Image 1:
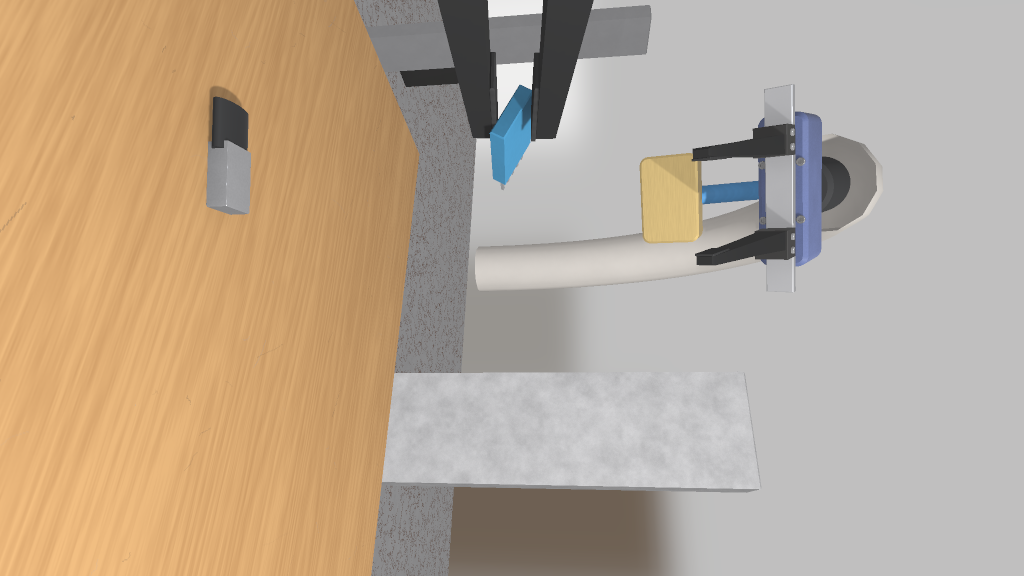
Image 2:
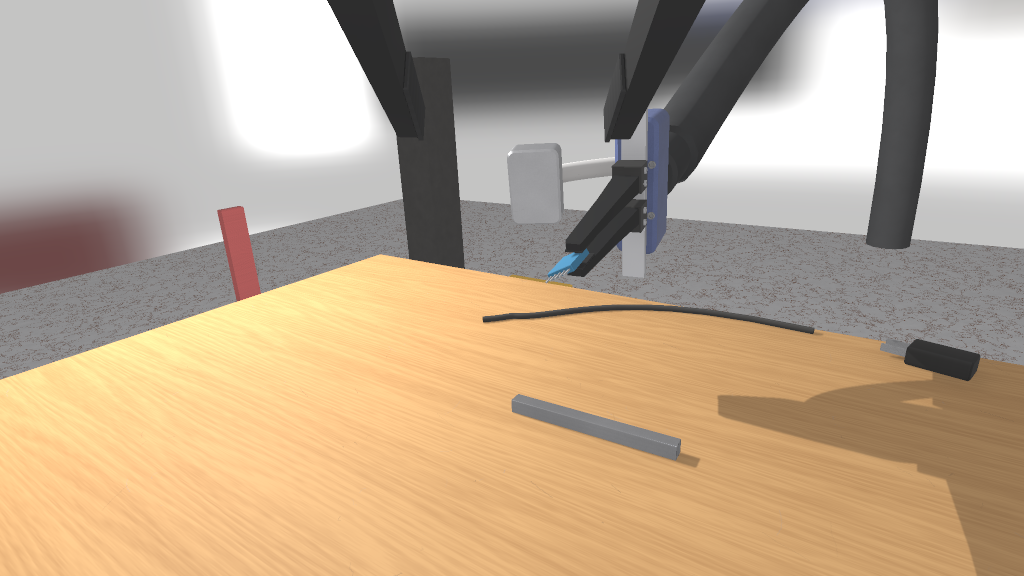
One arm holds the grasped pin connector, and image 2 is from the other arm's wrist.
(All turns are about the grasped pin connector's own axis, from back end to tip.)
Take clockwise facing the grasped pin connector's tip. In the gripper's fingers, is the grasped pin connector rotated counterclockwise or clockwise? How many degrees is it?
Counterclockwise, 28°
